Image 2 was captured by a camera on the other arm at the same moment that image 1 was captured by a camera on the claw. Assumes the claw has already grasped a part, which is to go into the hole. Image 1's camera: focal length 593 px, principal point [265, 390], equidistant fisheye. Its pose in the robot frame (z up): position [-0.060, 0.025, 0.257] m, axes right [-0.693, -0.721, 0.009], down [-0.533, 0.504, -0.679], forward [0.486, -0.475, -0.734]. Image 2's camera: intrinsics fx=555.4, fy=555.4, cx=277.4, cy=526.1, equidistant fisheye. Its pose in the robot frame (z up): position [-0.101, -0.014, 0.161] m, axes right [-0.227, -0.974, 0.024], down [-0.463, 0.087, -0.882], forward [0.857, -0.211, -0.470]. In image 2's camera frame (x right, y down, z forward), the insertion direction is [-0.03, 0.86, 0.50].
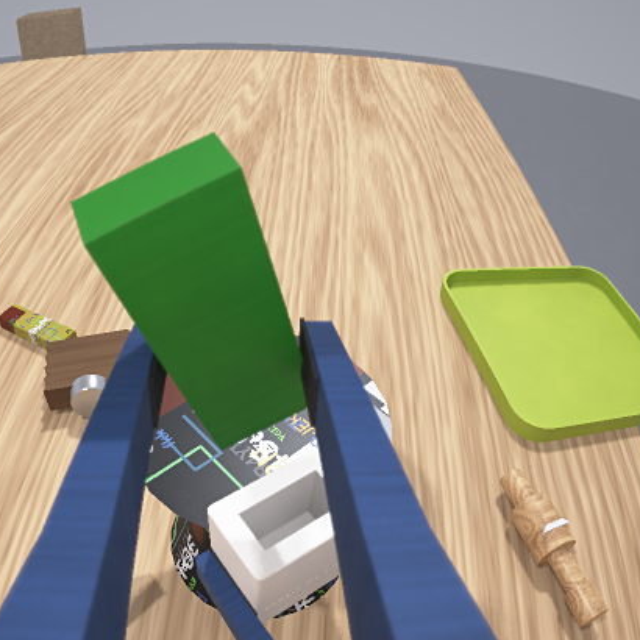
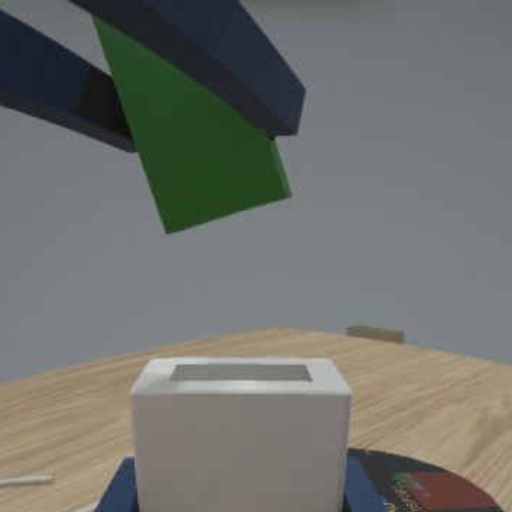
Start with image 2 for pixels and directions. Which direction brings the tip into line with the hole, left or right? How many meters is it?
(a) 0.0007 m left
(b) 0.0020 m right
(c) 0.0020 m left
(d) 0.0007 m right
b

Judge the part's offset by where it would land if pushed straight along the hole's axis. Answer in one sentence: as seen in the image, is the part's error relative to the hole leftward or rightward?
Its error is leftward.

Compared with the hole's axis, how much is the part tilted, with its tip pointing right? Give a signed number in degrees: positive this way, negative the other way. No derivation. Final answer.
18

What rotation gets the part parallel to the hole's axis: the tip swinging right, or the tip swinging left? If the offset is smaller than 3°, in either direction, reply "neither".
left

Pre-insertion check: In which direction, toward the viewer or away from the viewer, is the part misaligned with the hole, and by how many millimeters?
Away from the viewer, 11.2 mm

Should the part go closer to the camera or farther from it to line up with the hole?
Closer

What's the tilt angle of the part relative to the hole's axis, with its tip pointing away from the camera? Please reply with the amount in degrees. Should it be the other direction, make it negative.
0

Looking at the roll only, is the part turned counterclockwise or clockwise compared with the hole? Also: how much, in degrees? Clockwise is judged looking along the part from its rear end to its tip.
11° clockwise

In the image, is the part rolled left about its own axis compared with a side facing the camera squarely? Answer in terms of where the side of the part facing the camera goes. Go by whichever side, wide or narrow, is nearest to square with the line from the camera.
yes

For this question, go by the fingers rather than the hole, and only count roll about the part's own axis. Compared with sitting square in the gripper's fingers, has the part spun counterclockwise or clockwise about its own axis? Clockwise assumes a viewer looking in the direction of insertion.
counterclockwise

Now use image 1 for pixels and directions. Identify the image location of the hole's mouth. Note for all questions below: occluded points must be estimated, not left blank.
[291, 508]

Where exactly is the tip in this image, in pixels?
[259, 408]

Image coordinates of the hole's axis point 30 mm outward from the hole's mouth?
[302, 428]

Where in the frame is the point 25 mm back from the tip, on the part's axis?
[224, 337]

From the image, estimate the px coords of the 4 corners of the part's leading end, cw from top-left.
[204, 413], [295, 367], [316, 403], [221, 451]

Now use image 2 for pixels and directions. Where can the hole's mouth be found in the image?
[240, 371]

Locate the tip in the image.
[230, 214]

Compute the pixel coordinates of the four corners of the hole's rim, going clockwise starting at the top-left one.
[176, 364], [305, 364], [313, 381], [168, 381]

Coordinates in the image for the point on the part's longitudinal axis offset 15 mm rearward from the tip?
[204, 134]

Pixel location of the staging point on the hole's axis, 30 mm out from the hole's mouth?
[243, 183]

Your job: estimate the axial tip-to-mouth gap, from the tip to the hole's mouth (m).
0.0255

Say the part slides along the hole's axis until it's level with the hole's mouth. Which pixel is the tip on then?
[229, 356]

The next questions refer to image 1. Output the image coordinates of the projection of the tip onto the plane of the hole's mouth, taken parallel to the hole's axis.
[256, 478]
